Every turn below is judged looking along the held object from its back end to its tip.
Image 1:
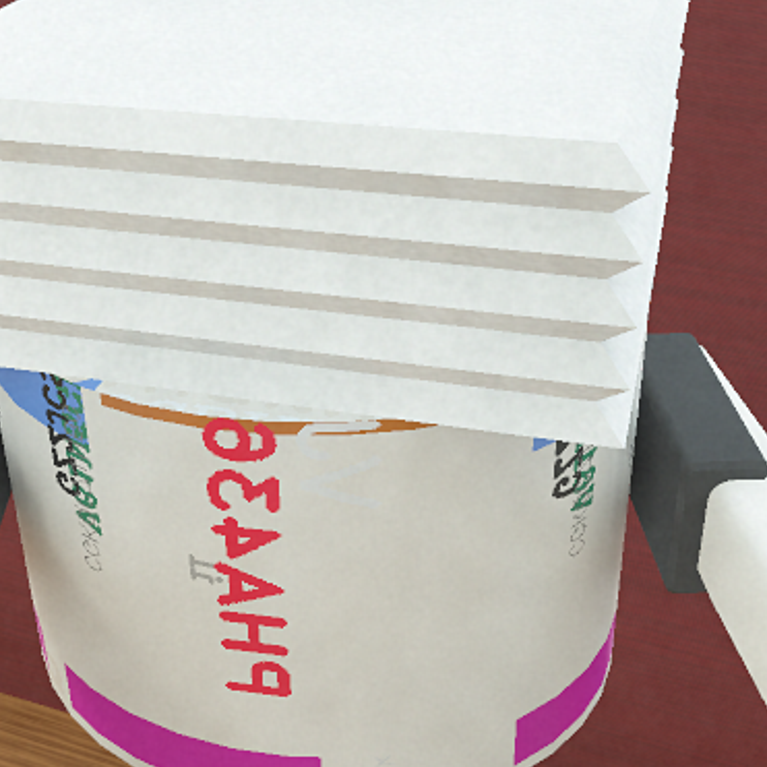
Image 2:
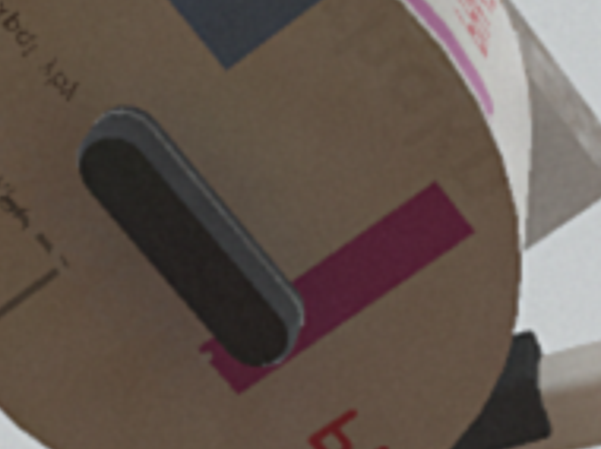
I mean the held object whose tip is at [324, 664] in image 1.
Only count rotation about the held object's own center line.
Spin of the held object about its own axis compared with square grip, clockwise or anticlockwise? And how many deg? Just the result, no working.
18.0° clockwise
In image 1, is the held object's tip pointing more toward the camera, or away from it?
Away
